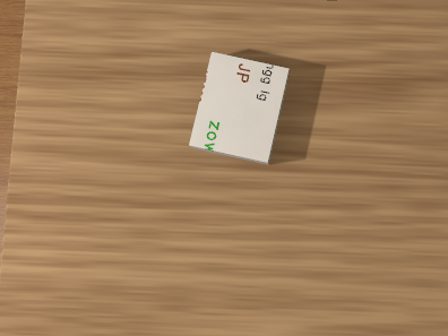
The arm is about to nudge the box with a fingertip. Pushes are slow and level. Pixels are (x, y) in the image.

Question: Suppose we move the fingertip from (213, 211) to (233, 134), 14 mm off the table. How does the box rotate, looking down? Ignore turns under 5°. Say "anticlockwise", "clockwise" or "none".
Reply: none
